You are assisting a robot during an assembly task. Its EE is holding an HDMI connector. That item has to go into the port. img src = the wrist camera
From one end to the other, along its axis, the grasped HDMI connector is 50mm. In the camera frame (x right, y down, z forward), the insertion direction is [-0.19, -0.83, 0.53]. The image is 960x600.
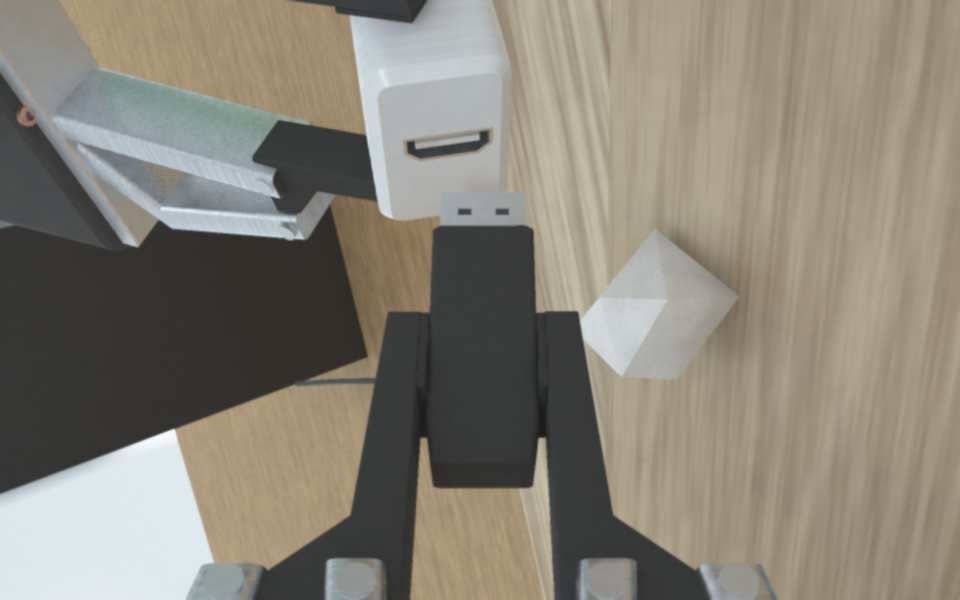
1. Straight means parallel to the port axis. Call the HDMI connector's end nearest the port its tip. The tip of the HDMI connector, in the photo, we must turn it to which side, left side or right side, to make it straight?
left
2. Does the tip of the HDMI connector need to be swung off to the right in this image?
No.
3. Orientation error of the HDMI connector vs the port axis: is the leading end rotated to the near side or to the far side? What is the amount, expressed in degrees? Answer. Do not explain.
2 degrees to the far side
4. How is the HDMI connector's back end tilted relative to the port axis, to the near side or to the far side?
near side
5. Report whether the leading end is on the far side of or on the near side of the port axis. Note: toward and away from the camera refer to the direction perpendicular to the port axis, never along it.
far side
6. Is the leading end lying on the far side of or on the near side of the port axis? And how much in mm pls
3.1 mm to the far side
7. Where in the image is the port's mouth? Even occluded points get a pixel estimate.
x=448, y=145
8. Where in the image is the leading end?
x=483, y=199
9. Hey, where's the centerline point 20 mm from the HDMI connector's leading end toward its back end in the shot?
x=483, y=299
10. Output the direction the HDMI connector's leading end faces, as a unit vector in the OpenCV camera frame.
[0.00, -0.84, 0.54]
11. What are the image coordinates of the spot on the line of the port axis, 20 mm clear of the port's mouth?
x=469, y=237
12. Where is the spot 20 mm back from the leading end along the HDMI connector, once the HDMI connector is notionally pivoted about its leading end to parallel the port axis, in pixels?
x=507, y=297
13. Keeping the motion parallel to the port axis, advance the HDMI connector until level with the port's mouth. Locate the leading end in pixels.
x=471, y=151
